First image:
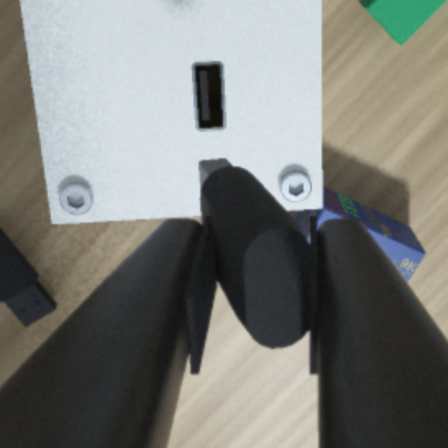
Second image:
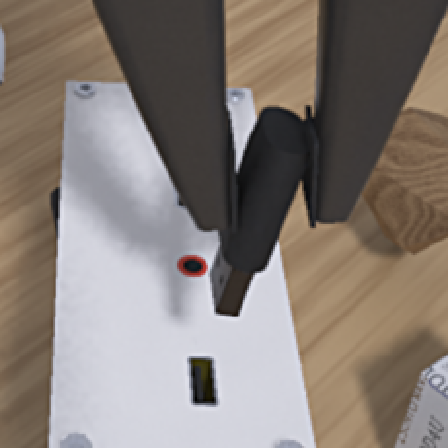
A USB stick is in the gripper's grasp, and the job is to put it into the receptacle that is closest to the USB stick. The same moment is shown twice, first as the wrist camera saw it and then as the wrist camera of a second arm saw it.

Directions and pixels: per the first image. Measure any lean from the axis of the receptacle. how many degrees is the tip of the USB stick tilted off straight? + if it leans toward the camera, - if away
-5°
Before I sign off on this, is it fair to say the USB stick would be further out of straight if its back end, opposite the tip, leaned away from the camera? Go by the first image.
No
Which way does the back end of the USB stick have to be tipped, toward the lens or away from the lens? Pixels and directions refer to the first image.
Away from the lens
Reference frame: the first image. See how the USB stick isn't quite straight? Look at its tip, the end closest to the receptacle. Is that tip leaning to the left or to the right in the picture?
Left
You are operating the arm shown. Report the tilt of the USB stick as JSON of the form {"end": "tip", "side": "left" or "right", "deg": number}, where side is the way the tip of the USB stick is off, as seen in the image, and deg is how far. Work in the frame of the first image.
{"end": "tip", "side": "left", "deg": 10}
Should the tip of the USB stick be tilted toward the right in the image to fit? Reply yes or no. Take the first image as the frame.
yes
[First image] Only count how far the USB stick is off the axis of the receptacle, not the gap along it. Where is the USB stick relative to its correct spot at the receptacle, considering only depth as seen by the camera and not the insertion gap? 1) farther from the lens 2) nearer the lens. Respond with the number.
1
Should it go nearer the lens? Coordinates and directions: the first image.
Yes
